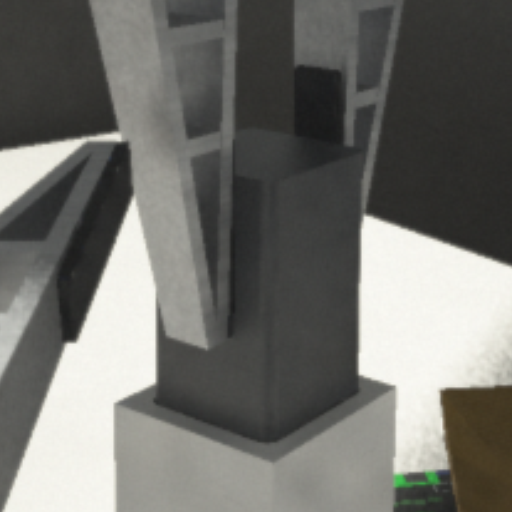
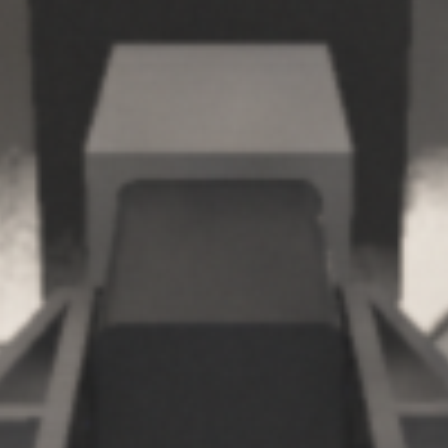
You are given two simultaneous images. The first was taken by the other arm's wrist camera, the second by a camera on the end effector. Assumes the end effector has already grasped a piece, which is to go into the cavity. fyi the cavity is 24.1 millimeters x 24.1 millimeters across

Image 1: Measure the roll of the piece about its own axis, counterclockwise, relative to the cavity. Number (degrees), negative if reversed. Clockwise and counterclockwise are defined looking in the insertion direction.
0
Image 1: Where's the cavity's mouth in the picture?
[258, 394]
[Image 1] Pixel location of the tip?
[258, 393]
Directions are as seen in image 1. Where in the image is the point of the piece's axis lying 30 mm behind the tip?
[259, 203]
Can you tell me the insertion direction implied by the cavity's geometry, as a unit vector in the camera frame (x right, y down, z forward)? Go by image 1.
[-0.02, 0.99, 0.14]
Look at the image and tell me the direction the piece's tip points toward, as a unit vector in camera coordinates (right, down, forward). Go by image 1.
[-0.02, 0.99, 0.14]
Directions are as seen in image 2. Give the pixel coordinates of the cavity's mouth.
[219, 275]
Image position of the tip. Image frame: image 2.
[218, 275]
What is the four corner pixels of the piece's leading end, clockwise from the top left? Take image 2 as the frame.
[117, 183], [319, 182], [316, 364], [122, 365]
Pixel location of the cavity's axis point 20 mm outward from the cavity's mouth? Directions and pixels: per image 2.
[218, 350]
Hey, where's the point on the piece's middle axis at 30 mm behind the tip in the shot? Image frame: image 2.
[219, 396]
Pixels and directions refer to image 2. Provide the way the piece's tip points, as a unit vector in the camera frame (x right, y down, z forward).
[-0.01, -0.31, 0.95]
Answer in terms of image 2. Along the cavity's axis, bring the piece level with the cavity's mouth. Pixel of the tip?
[218, 275]
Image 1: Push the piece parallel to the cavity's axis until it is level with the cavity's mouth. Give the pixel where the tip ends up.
[258, 394]
